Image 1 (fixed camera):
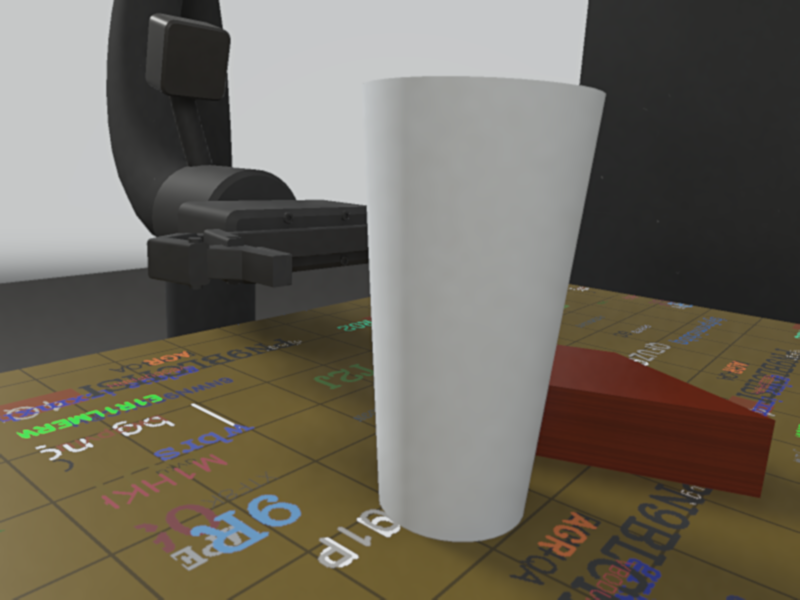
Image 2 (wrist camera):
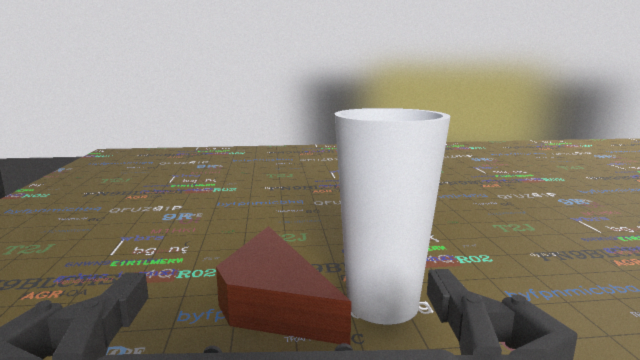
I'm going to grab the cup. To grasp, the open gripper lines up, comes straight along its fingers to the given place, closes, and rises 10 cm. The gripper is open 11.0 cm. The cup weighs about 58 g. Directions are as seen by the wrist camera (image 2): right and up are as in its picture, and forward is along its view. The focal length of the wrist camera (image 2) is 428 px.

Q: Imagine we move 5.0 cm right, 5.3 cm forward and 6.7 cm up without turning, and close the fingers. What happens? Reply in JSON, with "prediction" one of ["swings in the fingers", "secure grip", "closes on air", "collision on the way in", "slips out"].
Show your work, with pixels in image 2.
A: Open fingertips: (286, 129) and (498, 129)
Their height above the table: 10.7 cm
Way in: clear.
The fingers overlap it by 2.2 cm from their tips.
Width at the pads: 5.6 cm
Once gripped, the pads press on it about 20° from head-on.
Weight: about 58 g
Center of mass: (386, 215)
The pads can hold that.
Answer: {"prediction": "secure grip"}
